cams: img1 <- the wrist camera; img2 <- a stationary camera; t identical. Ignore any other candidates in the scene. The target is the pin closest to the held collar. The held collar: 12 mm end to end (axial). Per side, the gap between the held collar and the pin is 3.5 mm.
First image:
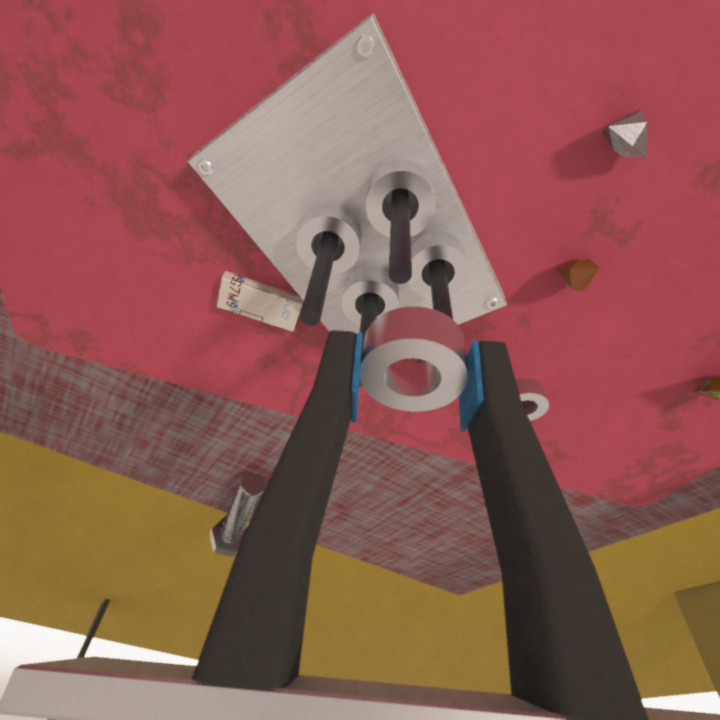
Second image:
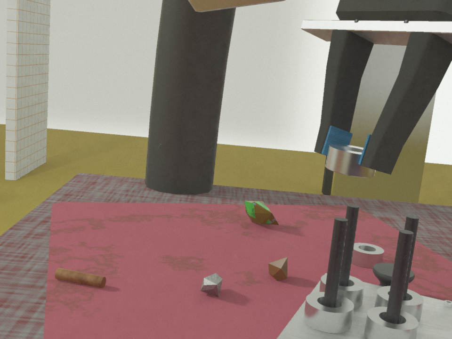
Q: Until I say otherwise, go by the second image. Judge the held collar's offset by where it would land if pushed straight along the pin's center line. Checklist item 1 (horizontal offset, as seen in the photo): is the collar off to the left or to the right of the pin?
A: Right
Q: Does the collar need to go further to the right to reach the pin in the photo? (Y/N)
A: N
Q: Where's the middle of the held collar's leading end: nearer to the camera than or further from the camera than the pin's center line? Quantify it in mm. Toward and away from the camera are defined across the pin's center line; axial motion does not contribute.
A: 7.1 mm further
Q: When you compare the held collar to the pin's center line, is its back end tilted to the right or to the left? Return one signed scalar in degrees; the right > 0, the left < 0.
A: +4
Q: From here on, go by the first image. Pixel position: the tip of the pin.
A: (400, 274)
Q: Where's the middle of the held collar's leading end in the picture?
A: (413, 344)
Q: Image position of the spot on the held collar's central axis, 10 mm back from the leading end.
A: (412, 372)
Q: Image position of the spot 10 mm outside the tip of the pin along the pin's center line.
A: (400, 292)
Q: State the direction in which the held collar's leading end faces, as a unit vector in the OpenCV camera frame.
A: [0.11, -0.71, 0.69]
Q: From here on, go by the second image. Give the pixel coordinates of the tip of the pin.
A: (341, 219)
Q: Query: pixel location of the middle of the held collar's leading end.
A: (349, 171)
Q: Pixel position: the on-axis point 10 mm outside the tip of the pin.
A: (343, 201)
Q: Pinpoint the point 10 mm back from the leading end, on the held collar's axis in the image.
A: (353, 153)
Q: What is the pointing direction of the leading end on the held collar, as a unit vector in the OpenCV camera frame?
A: [-0.15, 0.97, 0.22]
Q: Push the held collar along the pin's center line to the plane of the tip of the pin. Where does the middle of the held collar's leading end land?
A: (343, 216)
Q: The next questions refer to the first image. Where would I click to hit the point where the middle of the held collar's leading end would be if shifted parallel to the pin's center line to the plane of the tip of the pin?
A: (411, 291)
